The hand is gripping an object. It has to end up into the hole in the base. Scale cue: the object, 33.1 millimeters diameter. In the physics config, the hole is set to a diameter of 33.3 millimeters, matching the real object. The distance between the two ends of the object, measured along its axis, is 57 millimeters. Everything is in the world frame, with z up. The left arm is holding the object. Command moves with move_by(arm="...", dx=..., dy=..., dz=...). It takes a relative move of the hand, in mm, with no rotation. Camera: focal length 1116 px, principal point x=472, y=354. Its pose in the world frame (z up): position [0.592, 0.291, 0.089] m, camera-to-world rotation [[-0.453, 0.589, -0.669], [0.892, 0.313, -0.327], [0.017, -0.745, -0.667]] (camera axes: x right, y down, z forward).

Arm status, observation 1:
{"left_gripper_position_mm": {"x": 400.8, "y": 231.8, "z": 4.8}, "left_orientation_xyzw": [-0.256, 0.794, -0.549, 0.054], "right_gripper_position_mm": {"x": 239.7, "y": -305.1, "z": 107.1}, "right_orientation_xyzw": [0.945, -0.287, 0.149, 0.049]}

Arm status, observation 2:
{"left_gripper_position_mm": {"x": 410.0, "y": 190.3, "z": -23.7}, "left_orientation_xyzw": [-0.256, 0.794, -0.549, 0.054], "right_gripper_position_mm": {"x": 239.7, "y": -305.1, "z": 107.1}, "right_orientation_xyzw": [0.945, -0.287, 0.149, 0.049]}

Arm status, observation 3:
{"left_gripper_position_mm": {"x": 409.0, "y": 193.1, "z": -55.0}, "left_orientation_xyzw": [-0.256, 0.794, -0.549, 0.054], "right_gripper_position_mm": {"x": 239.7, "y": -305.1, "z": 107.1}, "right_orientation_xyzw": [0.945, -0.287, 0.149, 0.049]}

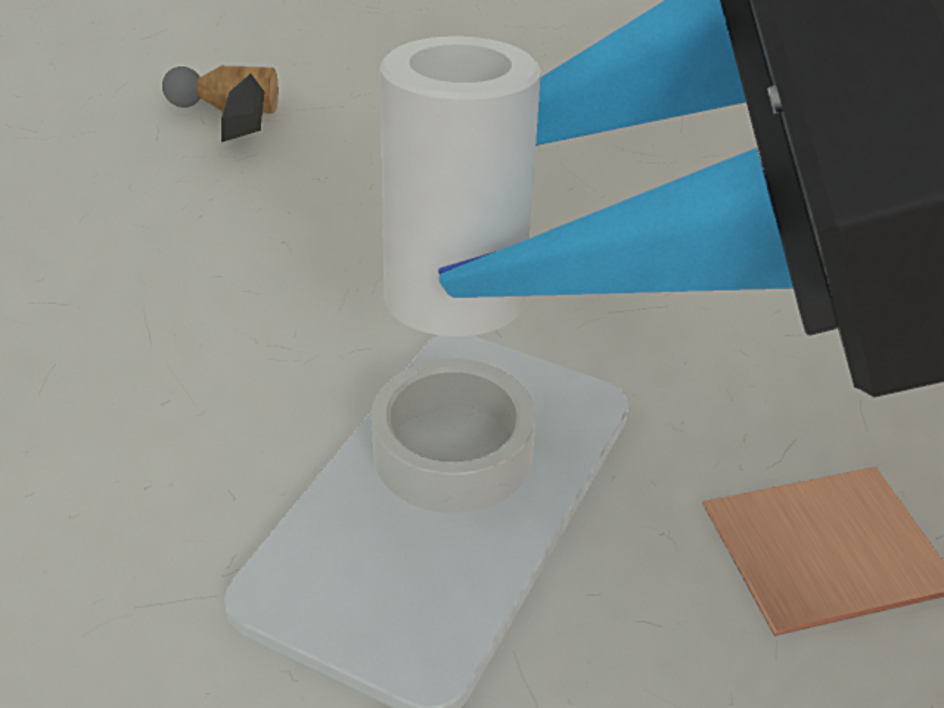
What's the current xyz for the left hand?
{"x": 409.0, "y": 193.1, "z": -55.0}
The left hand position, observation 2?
{"x": 410.0, "y": 190.3, "z": -23.7}
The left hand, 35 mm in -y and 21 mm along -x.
move_by(arm="left", dx=-21.0, dy=-35.0, dz=0.0)
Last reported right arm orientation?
[0.945, -0.287, 0.149, 0.049]
